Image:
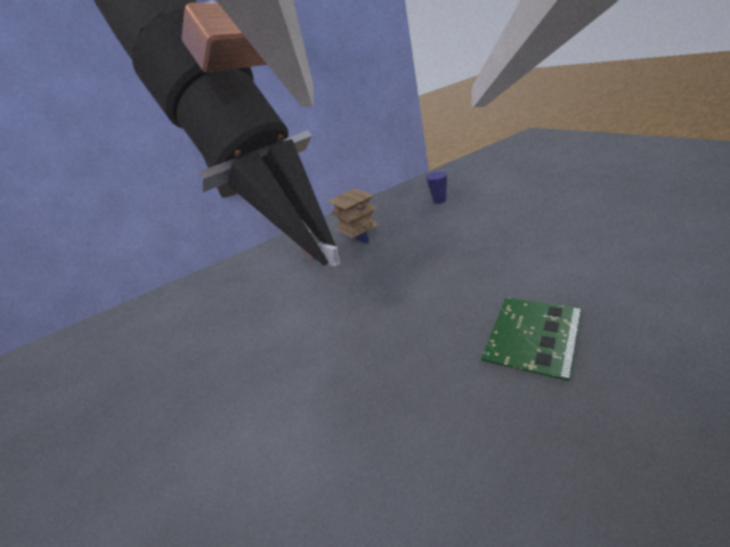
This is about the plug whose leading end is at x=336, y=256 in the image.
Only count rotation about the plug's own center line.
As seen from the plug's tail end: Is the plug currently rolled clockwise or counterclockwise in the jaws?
Counterclockwise
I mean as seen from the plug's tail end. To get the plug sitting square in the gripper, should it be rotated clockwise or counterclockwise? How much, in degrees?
11° clockwise
